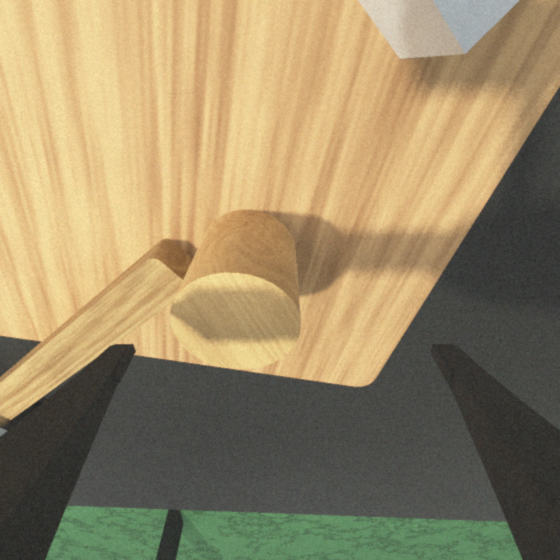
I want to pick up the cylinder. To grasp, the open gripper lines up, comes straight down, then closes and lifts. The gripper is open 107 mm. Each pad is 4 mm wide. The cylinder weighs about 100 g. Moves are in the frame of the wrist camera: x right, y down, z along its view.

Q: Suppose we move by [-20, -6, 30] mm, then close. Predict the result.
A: It's held firmly, and lifts cleanly.
